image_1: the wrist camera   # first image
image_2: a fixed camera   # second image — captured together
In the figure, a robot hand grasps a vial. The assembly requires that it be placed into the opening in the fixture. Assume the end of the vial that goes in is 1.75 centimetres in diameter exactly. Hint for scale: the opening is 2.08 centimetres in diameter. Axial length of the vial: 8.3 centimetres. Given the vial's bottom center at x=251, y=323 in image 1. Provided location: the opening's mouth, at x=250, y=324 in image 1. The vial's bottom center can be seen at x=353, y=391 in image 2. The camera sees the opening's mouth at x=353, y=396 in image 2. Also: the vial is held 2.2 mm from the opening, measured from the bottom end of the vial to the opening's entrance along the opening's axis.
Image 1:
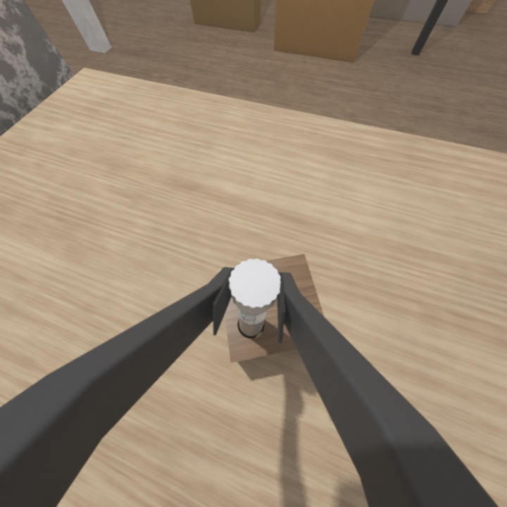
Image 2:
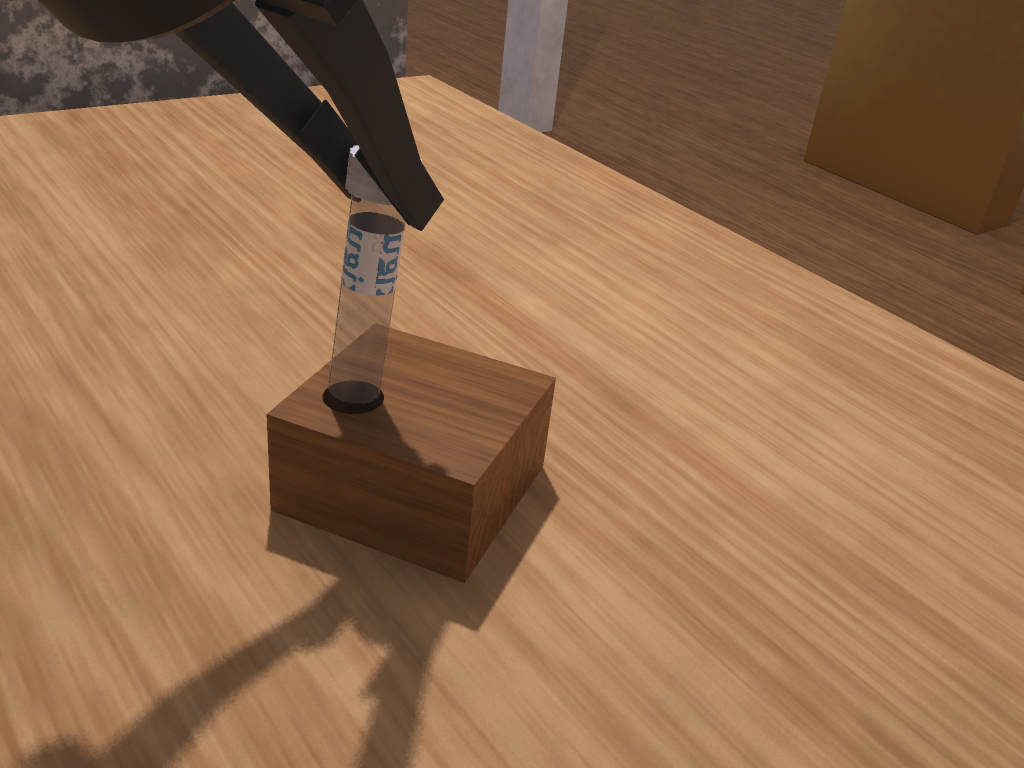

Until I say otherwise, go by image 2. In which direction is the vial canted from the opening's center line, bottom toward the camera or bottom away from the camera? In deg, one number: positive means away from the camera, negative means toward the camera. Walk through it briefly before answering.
Bottom at x=353, y=391
50 mm back along its center line: x=372, y=257
If it were straight, that would be at x=355, y=258
The difference has a component of 2.2 px away from the camera
At about 1.38 px/mm, that's 2.2 / 1.38 = 1.6 mm
Its rear end leans asin(1.6 / 50) = 2° that way, so its bottom points toward the camera
=> -2

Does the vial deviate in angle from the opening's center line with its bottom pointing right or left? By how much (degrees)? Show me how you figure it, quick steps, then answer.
Bottom at x=353, y=391
50 mm back along its center line: x=372, y=257
If it were straight, that would be at x=355, y=258
The difference has a component of 16.4 px right
At about 3.22 px/mm, that's 16.4 / 3.22 = 5.1 mm
Its rear end leans asin(5.1 / 50) = 6° that way, so its bottom points left
=> 6° left
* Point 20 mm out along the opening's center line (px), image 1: x=249, y=320
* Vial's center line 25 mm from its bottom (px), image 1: x=251, y=315
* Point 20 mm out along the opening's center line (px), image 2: x=354, y=346
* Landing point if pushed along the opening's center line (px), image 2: x=353, y=397
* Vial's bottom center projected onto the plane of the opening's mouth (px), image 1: x=251, y=324
